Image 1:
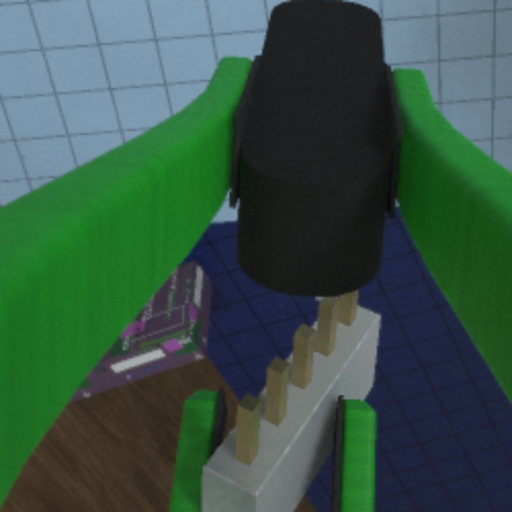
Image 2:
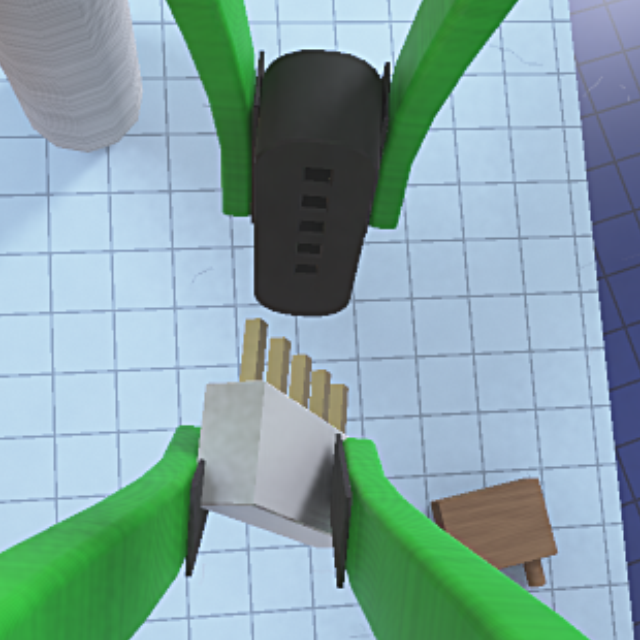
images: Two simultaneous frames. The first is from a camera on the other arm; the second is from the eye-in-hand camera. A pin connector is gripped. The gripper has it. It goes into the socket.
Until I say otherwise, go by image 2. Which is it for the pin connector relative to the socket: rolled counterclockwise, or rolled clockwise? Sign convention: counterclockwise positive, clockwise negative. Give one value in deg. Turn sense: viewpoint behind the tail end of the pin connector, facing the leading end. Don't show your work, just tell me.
+26
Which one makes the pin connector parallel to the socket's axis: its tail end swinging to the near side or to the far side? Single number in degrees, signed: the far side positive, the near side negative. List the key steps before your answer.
Leading end at (302, 356)
20 mm back along its center line: (292, 483)
If it were straight, that would be at (292, 481)
The difference has a component of 1.7 px to the far side
At about 1.56 px/mm, that's 1.7 / 1.56 = 1.1 mm
Its tail end leans asin(1.1 / 20) = 3° that way, so its leading end points to the near side
Final answer: -3
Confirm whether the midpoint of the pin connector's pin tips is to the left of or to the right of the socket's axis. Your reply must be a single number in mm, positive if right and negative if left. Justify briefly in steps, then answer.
Leading end at (302, 356), socket at (311, 228)
Gap along the axis ≈ 24.1 mm
Pushed straight in, it lands at (312, 221)
Its miss has a component of 0.3 px right
Scale that way ≈ 5.98 px/mm
Offset = 0.3 / 5.98 = 0.1 mm
Final answer: +0.1
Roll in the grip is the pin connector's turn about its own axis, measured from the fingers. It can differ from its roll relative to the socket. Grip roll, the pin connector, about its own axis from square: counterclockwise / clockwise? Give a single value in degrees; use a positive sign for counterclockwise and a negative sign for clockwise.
+26
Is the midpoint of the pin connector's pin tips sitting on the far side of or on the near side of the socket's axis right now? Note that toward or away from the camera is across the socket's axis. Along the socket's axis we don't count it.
Near side
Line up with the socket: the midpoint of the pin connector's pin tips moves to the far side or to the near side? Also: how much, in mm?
2.2 mm to the far side
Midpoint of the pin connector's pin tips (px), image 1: (305, 331)
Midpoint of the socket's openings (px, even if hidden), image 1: (315, 186)
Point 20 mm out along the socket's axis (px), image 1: (307, 299)
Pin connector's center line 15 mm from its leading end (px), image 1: (299, 404)
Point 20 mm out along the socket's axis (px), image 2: (303, 338)
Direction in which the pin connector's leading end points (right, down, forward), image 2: [0.07, -0.95, 0.31]
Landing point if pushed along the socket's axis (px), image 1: (314, 195)
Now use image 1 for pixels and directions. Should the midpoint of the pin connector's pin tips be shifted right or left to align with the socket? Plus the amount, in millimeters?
0.0 mm
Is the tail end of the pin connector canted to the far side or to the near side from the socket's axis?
Far side
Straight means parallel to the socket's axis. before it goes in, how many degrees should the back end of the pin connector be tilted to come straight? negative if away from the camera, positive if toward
+3°
